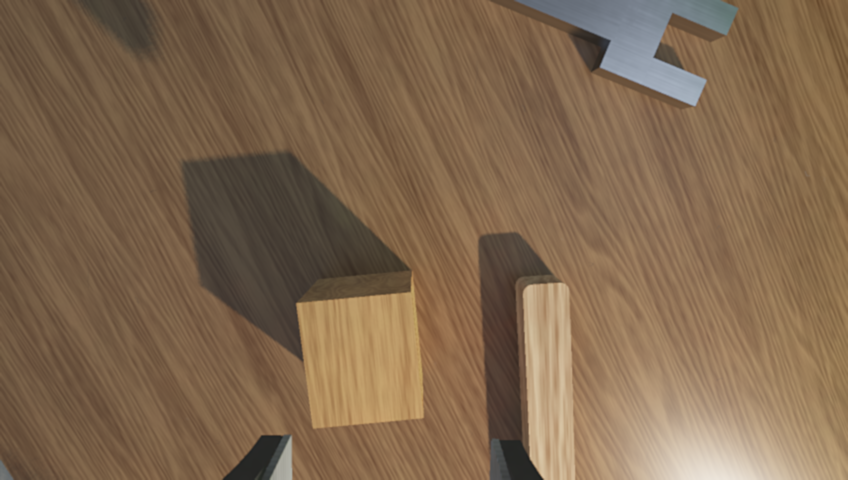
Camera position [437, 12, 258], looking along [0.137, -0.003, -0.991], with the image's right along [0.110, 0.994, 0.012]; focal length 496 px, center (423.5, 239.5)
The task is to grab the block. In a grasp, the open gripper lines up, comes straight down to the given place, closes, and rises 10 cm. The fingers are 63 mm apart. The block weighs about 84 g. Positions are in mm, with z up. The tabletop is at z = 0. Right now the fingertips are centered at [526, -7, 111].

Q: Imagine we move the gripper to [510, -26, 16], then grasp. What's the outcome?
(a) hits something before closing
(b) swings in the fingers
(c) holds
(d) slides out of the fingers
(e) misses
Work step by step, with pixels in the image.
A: Open fingertips: [297, 324] and [422, 327]
Their height above the table: 16 mm
Way in: clear.
The fingers overlap it by 32 mm from their tips.
Width at the pads: 51 mm
Once gripped, the pads press on it about 5° from head-on.
Weight: about 84 g
Center of mass: [366, 343], 6 mm horizontally from the middle of where it's gripped
The pads can hold that.
Answer: c

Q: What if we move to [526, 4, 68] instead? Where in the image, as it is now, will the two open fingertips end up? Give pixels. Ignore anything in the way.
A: [343, 393] and [499, 396]

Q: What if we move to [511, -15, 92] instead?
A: [274, 389] and [453, 393]

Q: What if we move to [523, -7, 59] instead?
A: [321, 381] and [471, 384]

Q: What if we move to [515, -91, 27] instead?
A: [158, 356] and [289, 359]

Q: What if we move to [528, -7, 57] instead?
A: [324, 388] and [472, 391]

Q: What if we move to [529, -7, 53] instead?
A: [326, 387] and [471, 391]

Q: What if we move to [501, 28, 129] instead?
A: [386, 396] and [616, 401]
